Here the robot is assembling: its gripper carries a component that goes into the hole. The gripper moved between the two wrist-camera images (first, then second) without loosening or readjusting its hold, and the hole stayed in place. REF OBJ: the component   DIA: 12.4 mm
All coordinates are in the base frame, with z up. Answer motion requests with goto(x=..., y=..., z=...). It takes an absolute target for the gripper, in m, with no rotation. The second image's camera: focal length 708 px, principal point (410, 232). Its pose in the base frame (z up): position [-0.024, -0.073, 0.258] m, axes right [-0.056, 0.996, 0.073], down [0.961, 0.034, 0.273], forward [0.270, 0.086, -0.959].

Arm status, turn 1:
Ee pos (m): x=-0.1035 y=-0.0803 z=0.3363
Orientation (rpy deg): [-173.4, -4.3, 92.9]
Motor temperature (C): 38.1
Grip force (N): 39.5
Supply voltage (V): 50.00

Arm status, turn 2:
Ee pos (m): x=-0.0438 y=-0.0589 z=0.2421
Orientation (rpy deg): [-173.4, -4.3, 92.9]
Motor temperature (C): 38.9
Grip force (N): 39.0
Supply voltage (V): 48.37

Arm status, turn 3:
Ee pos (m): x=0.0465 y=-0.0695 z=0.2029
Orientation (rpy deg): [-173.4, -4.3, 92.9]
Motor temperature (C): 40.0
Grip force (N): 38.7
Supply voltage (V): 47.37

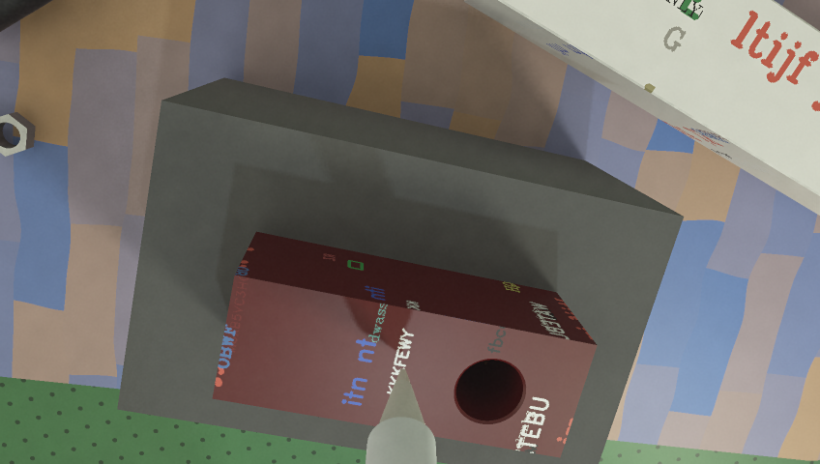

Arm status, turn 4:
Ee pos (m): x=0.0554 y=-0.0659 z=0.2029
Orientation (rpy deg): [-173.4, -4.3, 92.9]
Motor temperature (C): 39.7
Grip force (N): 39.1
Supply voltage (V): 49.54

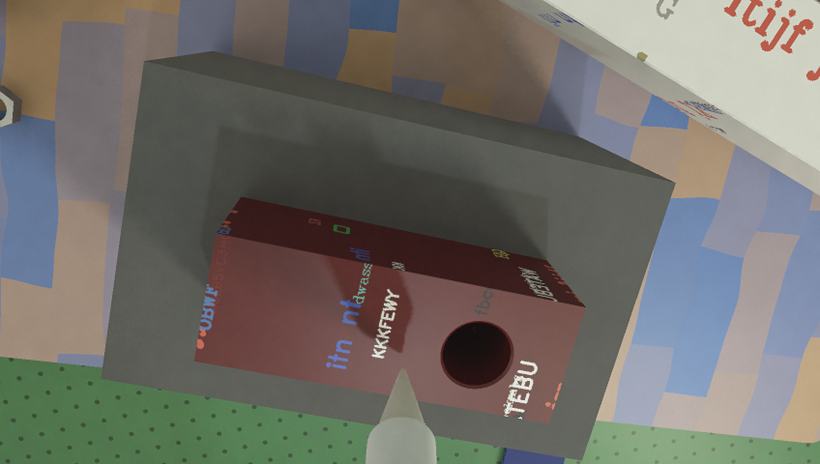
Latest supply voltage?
49.54 V
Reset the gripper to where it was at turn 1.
goto(x=-0.1035, y=-0.0803, z=0.3363)
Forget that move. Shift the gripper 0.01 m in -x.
goto(x=0.0454, y=-0.0659, z=0.2029)
